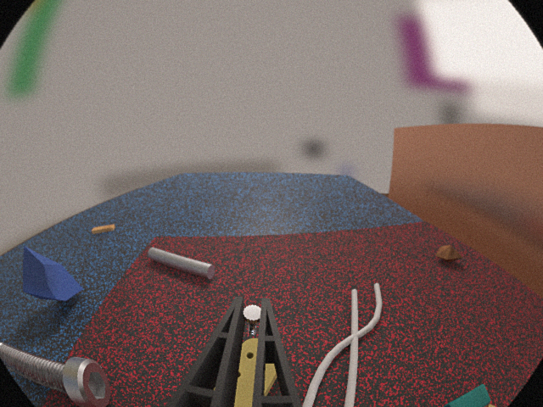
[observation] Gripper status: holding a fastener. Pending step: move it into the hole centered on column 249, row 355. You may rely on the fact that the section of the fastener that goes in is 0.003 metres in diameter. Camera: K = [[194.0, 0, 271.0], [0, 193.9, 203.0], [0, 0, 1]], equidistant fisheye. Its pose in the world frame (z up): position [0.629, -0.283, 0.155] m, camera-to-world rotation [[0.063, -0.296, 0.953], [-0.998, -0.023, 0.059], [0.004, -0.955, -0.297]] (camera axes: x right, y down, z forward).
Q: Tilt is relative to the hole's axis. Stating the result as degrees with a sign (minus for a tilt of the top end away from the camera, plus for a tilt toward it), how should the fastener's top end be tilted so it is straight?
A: -6.2°

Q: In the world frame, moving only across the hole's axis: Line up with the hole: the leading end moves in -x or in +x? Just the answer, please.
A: +x

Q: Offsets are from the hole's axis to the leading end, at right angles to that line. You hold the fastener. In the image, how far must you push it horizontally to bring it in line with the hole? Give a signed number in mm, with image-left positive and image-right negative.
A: +2.6 mm

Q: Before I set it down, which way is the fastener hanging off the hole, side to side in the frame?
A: Right

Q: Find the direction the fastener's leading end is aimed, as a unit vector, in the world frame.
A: [0.09, 0.09, -0.99]

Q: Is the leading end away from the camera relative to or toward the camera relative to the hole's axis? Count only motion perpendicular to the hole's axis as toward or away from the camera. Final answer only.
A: toward

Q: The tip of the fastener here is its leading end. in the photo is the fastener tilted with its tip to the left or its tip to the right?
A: left

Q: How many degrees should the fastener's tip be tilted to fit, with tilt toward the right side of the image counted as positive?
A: 3.7°

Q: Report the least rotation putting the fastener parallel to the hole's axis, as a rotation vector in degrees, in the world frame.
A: [-5, 5, 0]
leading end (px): (252, 332)
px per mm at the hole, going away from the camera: 1.4
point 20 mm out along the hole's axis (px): (246, 337)
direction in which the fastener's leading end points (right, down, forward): [-0.09, 0.92, 0.38]
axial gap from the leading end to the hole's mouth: 33.4 mm
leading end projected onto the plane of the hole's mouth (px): (256, 364)
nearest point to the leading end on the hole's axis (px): (244, 322)
